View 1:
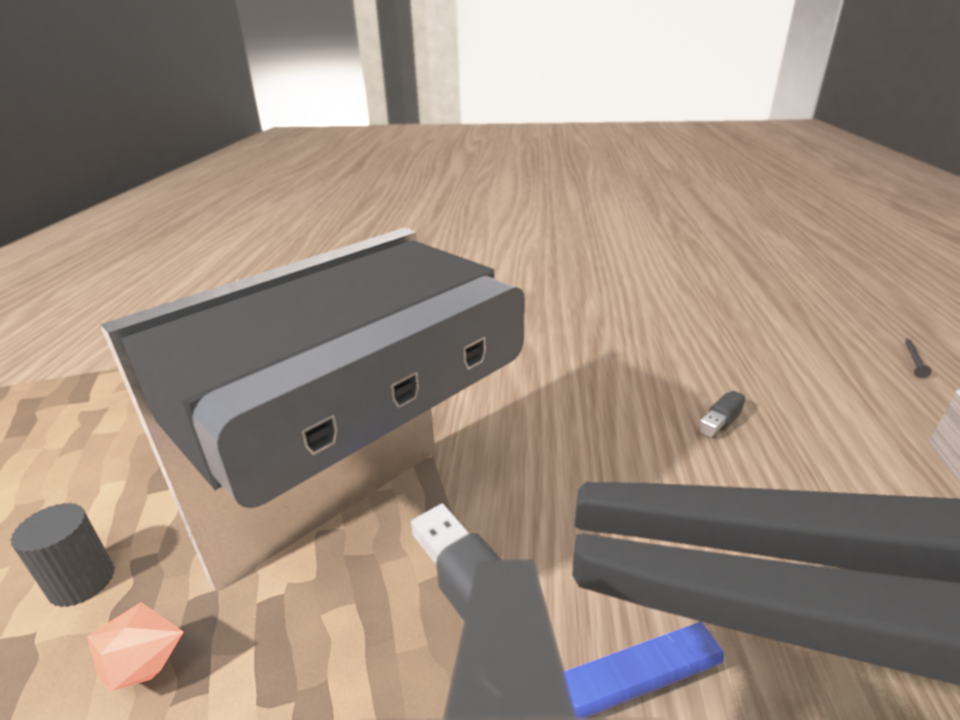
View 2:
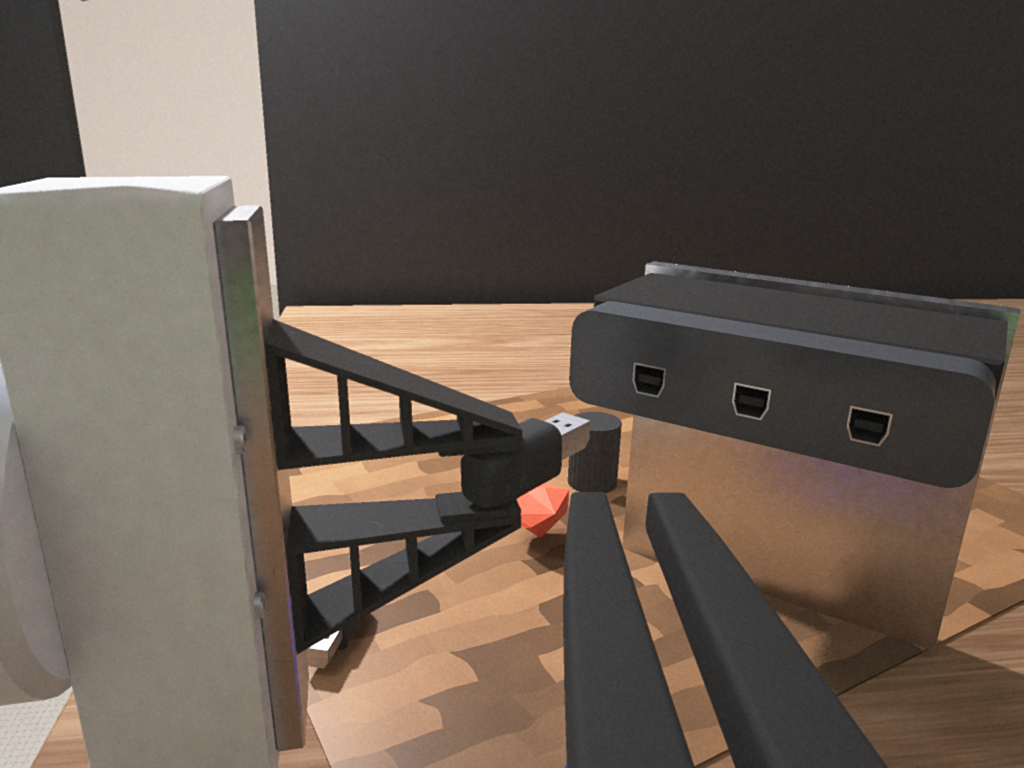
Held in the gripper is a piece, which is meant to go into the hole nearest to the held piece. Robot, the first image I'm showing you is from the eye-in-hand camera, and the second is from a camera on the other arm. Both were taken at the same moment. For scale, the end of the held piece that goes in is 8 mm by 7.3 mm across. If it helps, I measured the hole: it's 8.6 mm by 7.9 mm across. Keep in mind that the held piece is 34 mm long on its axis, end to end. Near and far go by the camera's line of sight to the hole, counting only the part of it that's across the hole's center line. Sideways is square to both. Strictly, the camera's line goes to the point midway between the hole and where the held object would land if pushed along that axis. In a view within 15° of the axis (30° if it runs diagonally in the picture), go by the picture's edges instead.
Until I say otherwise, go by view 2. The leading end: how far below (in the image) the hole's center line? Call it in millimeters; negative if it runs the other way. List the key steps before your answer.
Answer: Leading end at (576,430), hole at (648,380)
Gap along the axis ≈ 43.8 mm
Pushed straight in, it lands at (648,380)
Its miss has a component of 0.1 px toward the top of the picture
Scale that way ≈ 3.35 px/mm
Offset = 0.1 / 3.35 = 0.0 mm
Answer: 0.0

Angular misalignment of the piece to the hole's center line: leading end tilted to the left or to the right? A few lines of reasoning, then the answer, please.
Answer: Leading end at (576,430)
30 mm back along its center line: (490,474)
If it were straight, that would be at (509,477)
The difference has a component of 20.5 px to the left
At about 4.18 px/mm, that's 20.5 / 4.18 = 4.9 mm
Its tail end leans asin(4.9 / 30) = 9° that way, so its leading end points to the right
Answer: right
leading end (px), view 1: (427,522)
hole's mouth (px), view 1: (321,436)
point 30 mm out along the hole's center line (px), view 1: (389,491)
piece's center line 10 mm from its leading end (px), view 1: (452,553)
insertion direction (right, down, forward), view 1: [-0.71, -0.35, 0.61]
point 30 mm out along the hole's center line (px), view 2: (602,412)
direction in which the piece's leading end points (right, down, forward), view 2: [0.66, -0.27, 0.70]
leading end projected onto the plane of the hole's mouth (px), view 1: (320,436)

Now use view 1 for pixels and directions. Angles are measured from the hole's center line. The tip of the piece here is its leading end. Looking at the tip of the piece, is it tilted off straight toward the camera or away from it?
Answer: Away

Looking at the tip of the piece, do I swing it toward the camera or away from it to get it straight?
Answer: Toward
